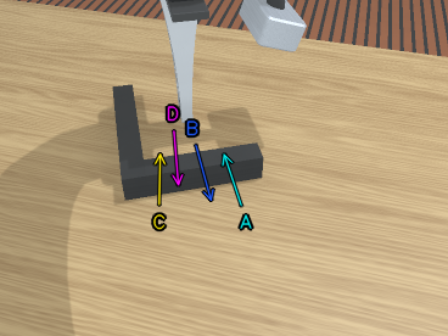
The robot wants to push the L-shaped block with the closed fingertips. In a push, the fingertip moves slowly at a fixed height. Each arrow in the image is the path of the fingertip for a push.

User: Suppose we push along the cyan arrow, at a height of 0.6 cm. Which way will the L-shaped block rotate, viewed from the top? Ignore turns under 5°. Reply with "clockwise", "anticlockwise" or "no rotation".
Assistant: anticlockwise

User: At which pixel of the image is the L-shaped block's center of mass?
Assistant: [159, 149]

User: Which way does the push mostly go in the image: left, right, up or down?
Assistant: up

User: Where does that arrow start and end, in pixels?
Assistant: From [241, 205] to [224, 154]
